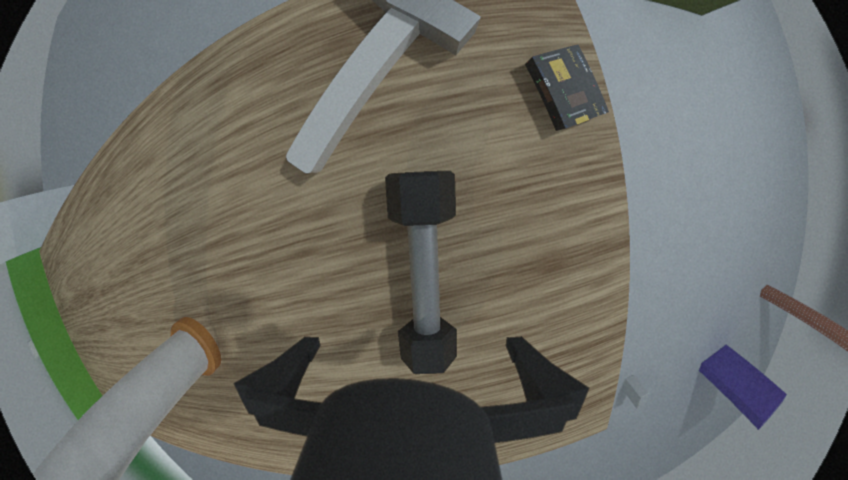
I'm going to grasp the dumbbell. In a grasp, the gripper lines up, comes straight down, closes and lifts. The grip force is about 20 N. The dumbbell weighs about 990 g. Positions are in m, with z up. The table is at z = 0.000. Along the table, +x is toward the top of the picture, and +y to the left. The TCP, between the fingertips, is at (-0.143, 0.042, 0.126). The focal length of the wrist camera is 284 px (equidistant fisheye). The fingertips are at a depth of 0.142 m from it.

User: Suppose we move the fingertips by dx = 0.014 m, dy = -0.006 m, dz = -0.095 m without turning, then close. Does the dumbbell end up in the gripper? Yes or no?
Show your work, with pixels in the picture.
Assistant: Open fingertips: (363, 262) and (485, 260)
Their height above the table: 0.030 m
Way in: clear.
The fingers overlap it by 0.006 m from their tips.
They meet a corner or a slope.
That's too steep for friction to hold.
Answer: No

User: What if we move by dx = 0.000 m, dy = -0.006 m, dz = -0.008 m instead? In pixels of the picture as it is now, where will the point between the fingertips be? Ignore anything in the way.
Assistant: (423, 336)

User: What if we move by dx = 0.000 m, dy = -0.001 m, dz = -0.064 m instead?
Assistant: (417, 293)

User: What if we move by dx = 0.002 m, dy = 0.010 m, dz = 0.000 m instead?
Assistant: (392, 340)

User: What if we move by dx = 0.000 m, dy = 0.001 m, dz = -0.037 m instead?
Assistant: (412, 311)
